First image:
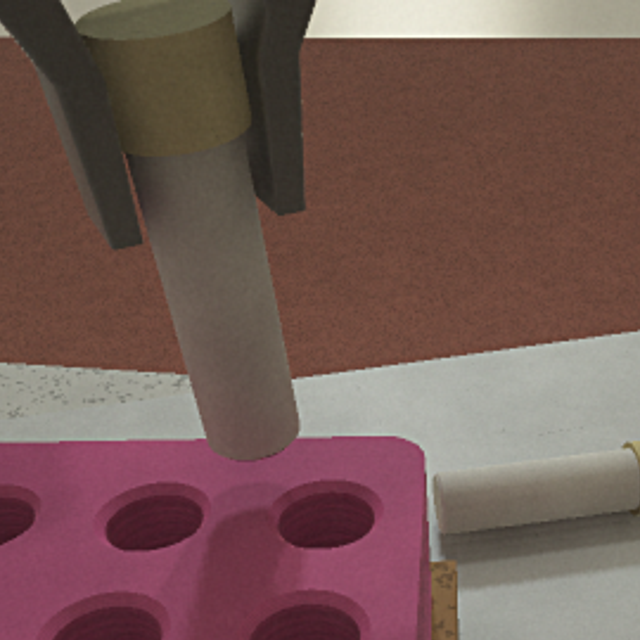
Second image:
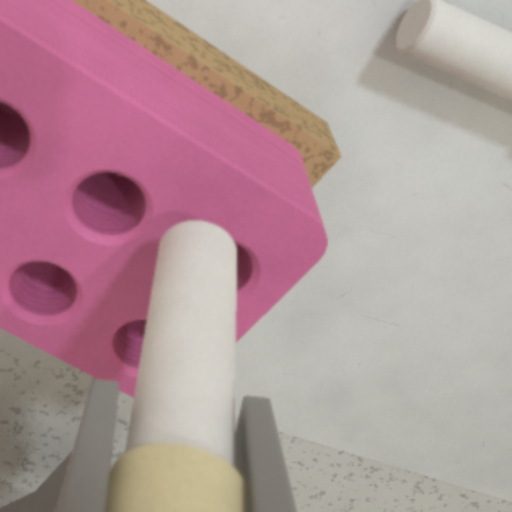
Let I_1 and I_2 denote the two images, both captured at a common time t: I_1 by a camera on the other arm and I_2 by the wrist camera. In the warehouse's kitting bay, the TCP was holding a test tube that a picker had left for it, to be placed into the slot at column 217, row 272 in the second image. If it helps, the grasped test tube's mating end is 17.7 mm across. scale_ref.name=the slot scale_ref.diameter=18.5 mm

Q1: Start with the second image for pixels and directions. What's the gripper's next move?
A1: Swing the test tube's back end 4° right and 3° to the near side, pivoting on its leading end. Shift the test tube 4.3 mm right and 16.0 mm to the far side. Then guide it straight in.
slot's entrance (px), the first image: (325, 512)
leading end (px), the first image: (254, 435)
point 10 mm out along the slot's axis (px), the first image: (319, 468)
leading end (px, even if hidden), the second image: (197, 248)
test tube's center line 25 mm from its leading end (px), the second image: (190, 331)
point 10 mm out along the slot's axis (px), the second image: (218, 299)
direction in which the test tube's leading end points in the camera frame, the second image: [0.13, -0.49, 0.86]
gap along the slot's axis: 11.3 mm
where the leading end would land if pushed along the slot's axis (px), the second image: (197, 220)
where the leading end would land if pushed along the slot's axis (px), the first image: (263, 484)
